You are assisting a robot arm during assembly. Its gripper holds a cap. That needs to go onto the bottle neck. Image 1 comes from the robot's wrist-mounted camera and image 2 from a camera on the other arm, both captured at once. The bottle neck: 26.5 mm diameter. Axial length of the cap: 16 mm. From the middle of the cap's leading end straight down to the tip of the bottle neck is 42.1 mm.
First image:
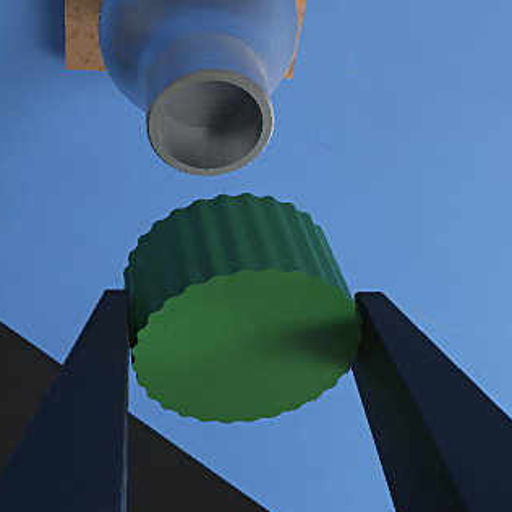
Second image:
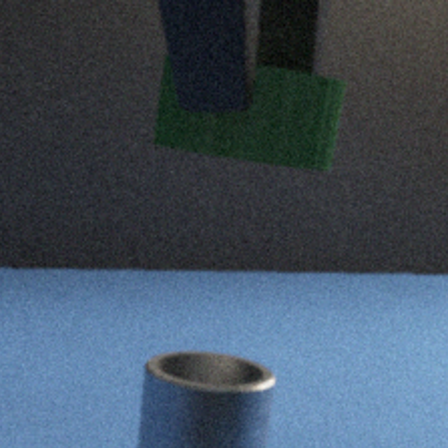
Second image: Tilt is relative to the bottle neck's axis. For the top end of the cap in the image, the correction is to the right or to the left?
left
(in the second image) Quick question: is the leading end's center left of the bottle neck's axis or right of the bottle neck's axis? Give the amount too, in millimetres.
Right, 1.6 mm
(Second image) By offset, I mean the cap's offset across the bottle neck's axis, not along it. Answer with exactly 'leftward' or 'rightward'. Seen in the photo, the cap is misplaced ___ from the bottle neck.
rightward
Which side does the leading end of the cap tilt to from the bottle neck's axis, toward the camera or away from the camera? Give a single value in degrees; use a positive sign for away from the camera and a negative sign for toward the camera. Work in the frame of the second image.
-5
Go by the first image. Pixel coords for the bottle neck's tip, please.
(210, 126)
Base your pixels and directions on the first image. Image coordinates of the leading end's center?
(226, 274)
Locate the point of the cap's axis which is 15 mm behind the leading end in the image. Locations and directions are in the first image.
(245, 347)
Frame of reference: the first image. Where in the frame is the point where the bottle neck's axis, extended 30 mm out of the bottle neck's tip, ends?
(222, 218)
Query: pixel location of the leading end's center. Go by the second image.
(241, 156)
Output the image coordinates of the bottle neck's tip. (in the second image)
(210, 368)
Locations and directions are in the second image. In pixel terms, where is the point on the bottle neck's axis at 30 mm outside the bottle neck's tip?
(226, 219)
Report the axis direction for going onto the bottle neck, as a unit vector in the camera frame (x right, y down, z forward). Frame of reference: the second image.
[-0.09, 0.92, 0.37]
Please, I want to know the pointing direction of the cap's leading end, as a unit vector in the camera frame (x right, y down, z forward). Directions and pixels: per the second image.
[-0.14, 0.95, 0.29]
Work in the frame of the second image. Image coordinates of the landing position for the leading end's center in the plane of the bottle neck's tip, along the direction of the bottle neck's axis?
(217, 370)
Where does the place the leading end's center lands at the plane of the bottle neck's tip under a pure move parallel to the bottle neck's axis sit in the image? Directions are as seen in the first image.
(208, 133)
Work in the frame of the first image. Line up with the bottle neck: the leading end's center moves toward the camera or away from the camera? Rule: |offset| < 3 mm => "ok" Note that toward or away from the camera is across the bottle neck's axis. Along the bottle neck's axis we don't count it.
ok
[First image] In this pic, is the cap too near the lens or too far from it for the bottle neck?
Too far
